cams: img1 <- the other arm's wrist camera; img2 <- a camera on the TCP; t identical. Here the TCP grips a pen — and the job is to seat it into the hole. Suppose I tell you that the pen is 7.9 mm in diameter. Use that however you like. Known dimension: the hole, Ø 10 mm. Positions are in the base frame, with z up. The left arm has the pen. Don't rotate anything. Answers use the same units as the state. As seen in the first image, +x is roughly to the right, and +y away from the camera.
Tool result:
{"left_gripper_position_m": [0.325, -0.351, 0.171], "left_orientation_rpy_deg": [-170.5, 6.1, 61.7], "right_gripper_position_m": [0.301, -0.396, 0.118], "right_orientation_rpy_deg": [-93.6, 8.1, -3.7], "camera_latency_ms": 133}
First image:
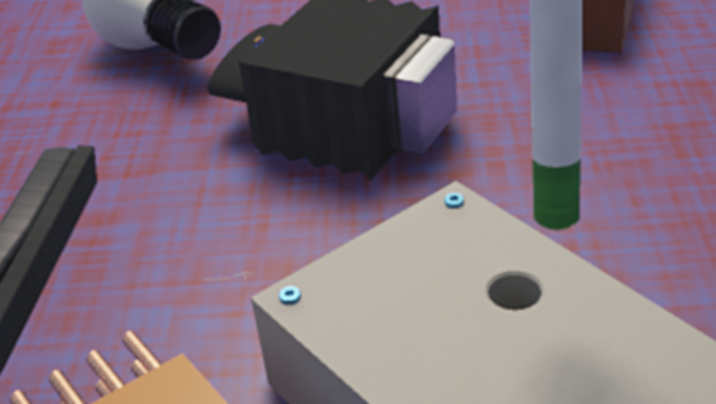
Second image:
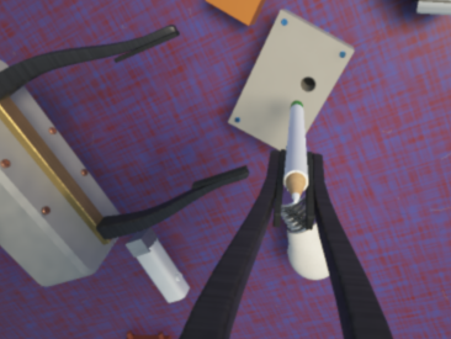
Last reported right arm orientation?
[-93.6, 8.1, -3.7]
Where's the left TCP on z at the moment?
0.171 m
